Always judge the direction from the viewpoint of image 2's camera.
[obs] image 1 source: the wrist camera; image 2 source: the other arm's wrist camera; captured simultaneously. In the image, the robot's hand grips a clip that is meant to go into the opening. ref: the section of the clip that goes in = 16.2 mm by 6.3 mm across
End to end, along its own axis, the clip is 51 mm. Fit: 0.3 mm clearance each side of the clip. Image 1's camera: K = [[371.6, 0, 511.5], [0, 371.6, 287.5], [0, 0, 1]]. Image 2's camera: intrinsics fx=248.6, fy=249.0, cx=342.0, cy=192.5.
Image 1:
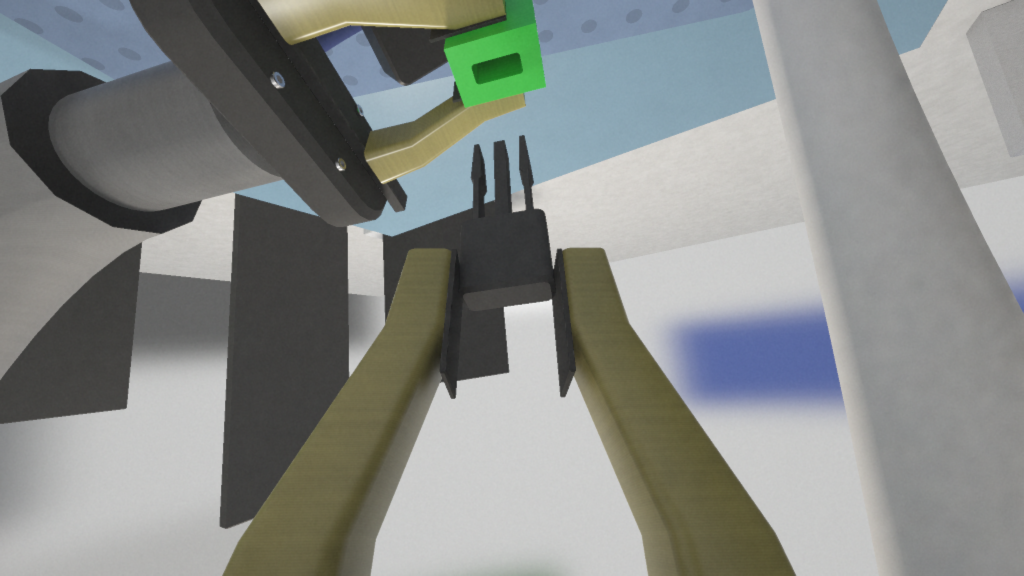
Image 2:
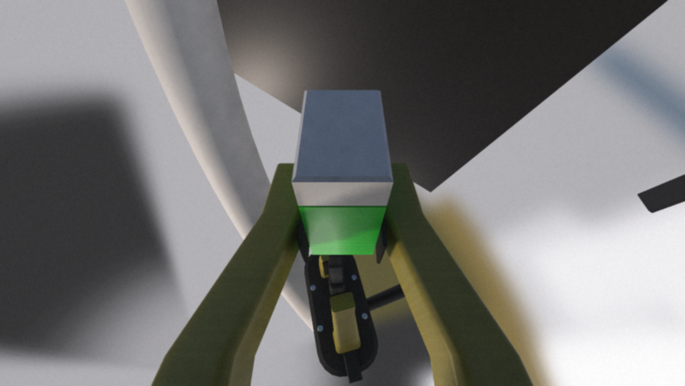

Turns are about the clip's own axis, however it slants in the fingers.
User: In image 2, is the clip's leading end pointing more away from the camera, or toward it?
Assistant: toward
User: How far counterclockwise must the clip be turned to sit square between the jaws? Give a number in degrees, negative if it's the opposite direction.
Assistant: 11.2
